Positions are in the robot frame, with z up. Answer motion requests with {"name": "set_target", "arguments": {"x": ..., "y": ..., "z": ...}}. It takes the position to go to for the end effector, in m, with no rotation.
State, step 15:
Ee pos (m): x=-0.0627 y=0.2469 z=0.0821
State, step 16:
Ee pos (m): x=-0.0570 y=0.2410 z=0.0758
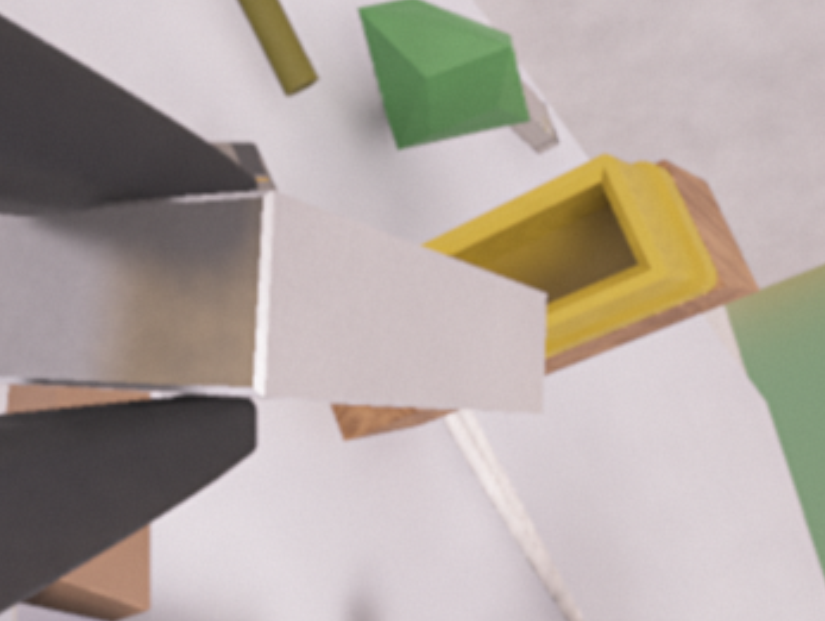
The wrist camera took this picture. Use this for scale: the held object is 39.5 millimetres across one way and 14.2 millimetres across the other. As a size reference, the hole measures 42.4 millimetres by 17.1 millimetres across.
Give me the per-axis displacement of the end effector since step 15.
x=0.0057 y=-0.0059 z=-0.0063
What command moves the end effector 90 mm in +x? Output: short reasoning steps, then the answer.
Now at x=-0.0570 y=0.2410 z=0.0758
Move by x=0.0900 y=0.0000 z=0.0000
x: -0.0570 + 0.0900 = 0.0330
y: 0.2410 + 0.0000 = 0.2410
z: 0.0758 + 0.0000 = 0.0758
Answer: {"name": "set_target", "arguments": {"x": 0.0330, "y": 0.2410, "z": 0.0758}}
